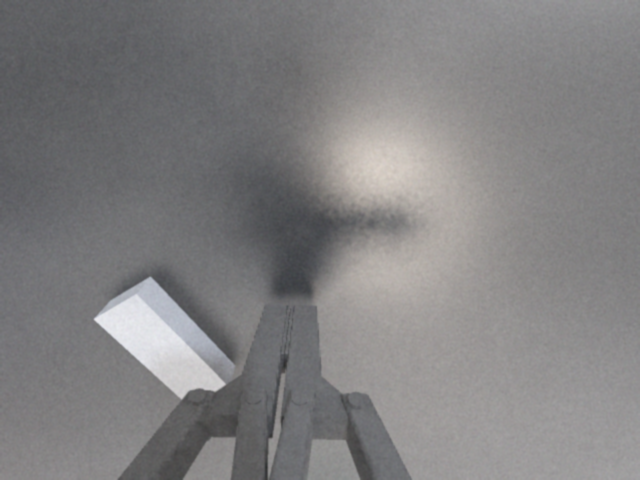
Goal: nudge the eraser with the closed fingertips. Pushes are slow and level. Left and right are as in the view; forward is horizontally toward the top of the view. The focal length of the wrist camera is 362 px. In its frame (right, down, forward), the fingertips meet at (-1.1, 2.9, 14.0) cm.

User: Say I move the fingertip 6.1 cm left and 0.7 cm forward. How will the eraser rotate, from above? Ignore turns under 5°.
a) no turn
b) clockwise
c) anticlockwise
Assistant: c

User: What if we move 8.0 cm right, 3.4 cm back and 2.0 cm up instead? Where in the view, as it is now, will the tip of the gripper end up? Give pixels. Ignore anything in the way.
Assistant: (502, 420)
